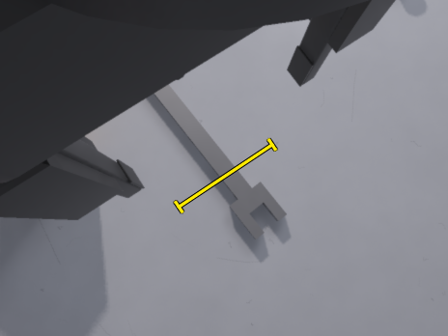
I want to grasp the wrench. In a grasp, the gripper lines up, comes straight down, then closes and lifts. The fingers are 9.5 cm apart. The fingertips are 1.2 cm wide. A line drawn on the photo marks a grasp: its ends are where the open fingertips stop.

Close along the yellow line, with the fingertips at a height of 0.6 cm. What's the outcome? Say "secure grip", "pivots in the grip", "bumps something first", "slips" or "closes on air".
secure grip
